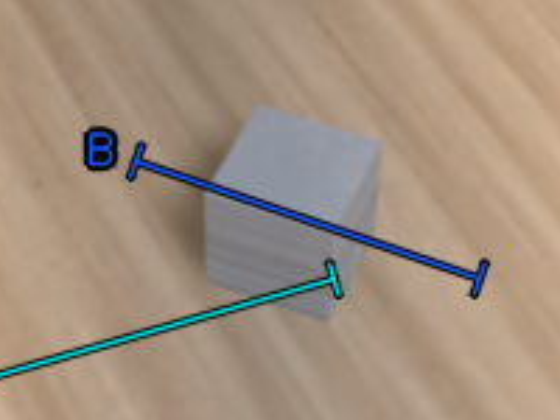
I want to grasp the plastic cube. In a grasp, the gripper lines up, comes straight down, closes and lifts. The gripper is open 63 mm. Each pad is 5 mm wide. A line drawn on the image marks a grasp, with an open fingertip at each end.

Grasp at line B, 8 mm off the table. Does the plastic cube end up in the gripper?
Yes.
